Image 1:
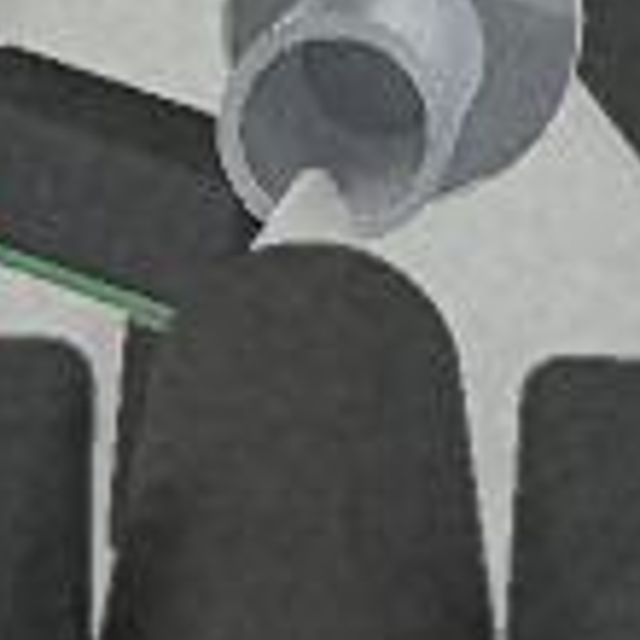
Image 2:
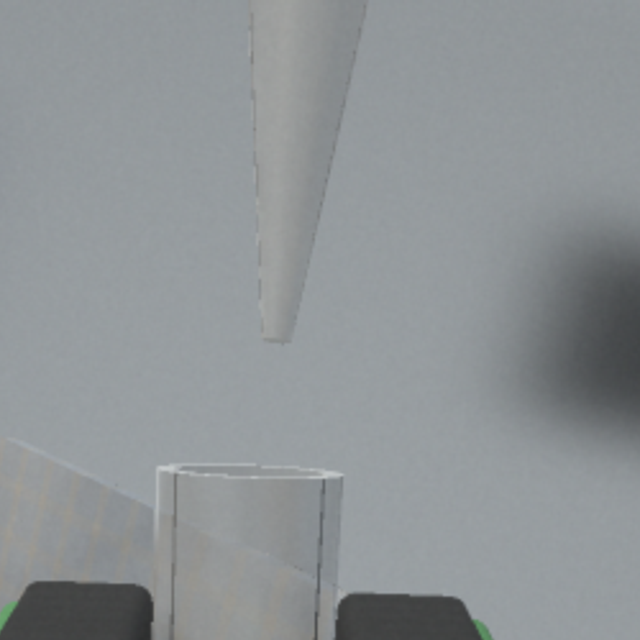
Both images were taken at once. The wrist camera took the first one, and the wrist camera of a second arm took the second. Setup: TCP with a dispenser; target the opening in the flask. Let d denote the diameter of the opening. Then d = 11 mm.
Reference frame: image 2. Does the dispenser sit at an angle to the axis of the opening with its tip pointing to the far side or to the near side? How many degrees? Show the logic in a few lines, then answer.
Tip at (276, 340)
20 mm back along its center line: (303, 51)
If it were straight, that would be at (289, 37)
The difference has a component of 10.7 px to the far side
At about 4.43 px/mm, that's 10.7 / 4.43 = 2.4 mm
Its back end leans asin(2.4 / 20) = 7° that way, so its tip points to the near side
So: Near side, 7°
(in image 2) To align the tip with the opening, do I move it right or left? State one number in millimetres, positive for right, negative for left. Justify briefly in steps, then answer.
Tip at (276, 340), opening at (250, 470)
Gap along the axis ≈ 9.3 mm
Pushed straight in, it lands at (270, 471)
Its miss has a component of 20.9 px right
Scale that way ≈ 13.76 px/mm
Offset = 20.9 / 13.76 = 1.5 mm
So: -1.5
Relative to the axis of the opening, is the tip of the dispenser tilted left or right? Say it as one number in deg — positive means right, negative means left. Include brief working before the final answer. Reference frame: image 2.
Tip at (276, 340)
20 mm back along its center line: (303, 51)
If it were straight, that would be at (289, 37)
The difference has a component of 15.0 px right
At about 14.54 px/mm, that's 15.0 / 14.54 = 1.0 mm
Its back end leans asin(1.0 / 20) = 3° that way, so its tip points left
So: -3
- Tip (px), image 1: (314, 187)
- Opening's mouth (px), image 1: (333, 131)
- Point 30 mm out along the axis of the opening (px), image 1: (267, 235)
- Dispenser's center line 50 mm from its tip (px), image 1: (301, 557)
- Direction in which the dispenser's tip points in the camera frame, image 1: [0.02, -0.33, 0.95]
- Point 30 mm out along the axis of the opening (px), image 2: (267, 23)
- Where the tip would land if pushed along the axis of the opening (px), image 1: (332, 158)
